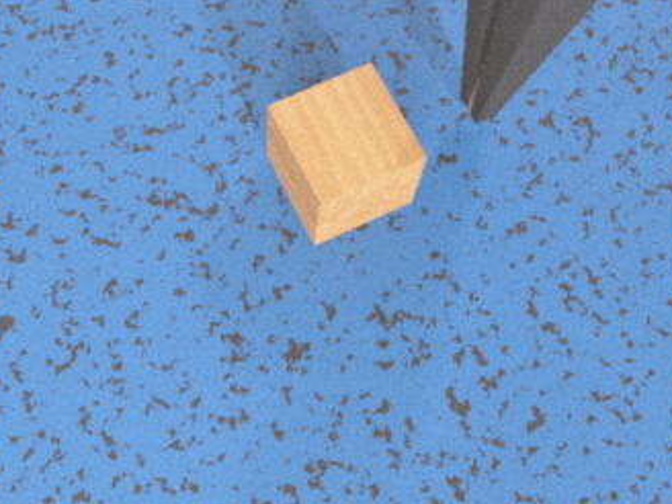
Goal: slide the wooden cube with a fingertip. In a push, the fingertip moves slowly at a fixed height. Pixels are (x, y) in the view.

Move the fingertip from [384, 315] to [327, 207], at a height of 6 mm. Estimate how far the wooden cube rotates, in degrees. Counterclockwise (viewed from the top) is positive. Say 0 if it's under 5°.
-14
